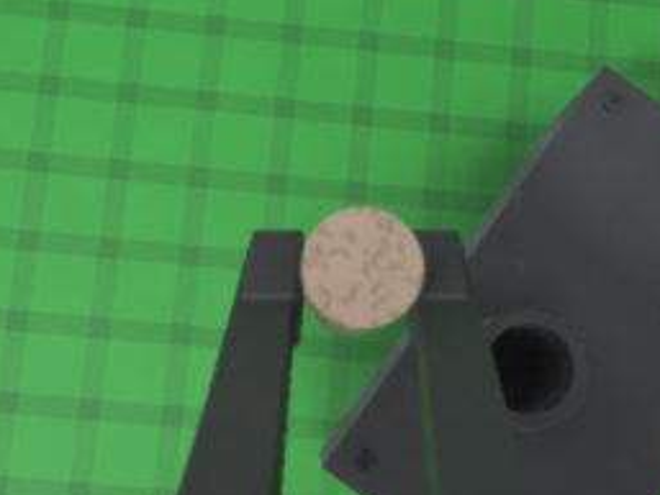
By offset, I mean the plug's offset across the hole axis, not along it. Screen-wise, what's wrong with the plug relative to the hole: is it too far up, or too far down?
It's too far up on the screen.

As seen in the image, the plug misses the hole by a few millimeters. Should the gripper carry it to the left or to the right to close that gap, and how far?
To the right, 31.2 mm
